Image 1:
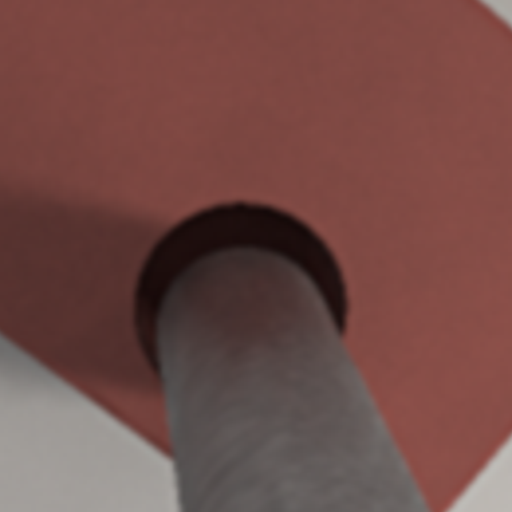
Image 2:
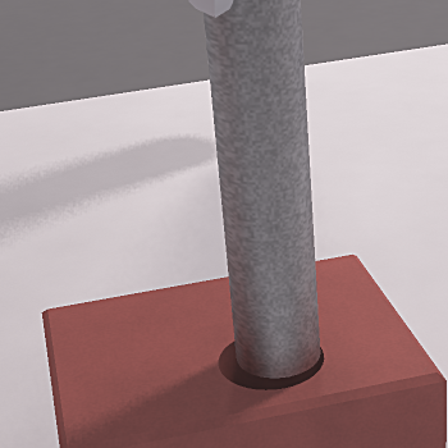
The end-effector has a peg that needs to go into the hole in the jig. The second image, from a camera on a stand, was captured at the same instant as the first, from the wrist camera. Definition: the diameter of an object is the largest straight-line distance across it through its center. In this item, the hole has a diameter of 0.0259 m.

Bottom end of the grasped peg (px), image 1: (242, 333)
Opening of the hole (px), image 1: (241, 309)
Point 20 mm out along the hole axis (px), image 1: (254, 347)
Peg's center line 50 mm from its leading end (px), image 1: (278, 447)
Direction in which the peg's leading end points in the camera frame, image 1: [-0.11, -0.32, 0.94]
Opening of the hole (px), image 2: (271, 359)
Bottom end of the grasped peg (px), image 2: (278, 353)
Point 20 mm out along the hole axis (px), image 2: (265, 287)
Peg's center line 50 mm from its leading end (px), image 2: (264, 164)
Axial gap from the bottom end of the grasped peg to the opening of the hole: 2.3 mm
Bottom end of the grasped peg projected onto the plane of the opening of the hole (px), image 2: (278, 361)
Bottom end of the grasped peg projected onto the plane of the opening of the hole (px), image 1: (241, 328)
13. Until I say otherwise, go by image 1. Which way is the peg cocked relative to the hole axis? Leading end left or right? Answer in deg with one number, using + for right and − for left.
0
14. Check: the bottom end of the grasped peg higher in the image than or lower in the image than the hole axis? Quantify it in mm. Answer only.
Lower, 2.4 mm
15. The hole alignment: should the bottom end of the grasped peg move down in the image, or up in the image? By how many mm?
Up, 2.4 mm
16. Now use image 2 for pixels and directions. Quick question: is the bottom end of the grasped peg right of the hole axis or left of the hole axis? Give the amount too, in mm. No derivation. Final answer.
Right, 1.8 mm
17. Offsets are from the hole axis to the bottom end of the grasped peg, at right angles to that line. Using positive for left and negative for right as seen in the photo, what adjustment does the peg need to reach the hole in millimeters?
+1.8 mm
